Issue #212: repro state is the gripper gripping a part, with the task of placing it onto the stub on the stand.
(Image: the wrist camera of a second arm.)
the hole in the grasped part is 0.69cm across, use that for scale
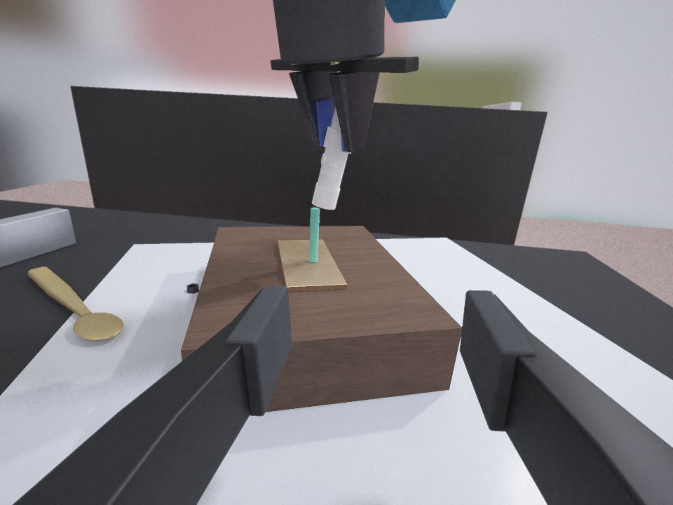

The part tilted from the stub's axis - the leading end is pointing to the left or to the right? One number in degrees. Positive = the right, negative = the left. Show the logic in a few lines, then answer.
Leading end at (323, 205)
30 mm back along its center line: (334, 162)
If it were straight, that would be at (325, 160)
The difference has a component of 8.8 px to the right
At about 1.53 px/mm, that's 8.8 / 1.53 = 5.8 mm
Its top leans asin(5.8 / 30) = 11° that way, so its leading end points to the left
Answer: -11
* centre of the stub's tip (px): (315, 208)
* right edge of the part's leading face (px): (335, 208)
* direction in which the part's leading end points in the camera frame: [-0.25, 0.90, 0.37]
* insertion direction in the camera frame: [-0.06, 0.93, 0.36]
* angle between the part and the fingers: 21 deg
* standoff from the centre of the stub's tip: 4.1 mm
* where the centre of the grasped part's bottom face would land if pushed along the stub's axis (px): (323, 211)
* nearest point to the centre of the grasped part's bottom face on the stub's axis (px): (315, 202)
